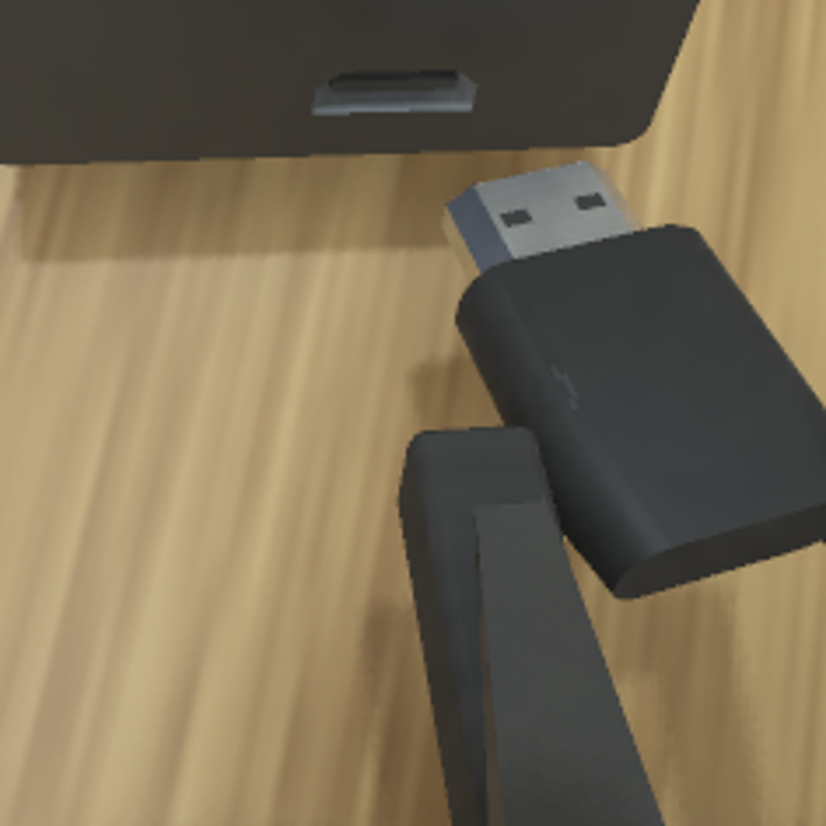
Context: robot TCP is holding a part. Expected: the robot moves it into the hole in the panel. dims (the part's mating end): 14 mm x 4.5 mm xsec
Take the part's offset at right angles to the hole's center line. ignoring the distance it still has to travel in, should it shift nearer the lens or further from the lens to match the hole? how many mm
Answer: nearer the lens, 2.8 mm
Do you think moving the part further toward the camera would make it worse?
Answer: No
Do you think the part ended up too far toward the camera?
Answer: No
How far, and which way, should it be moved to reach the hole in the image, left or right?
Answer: 8.1 mm left
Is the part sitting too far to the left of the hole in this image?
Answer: No
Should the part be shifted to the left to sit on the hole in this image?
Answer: Yes
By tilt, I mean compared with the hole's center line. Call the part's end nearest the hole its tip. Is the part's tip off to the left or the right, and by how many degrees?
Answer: The left, 11°
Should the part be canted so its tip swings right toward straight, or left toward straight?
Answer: Right
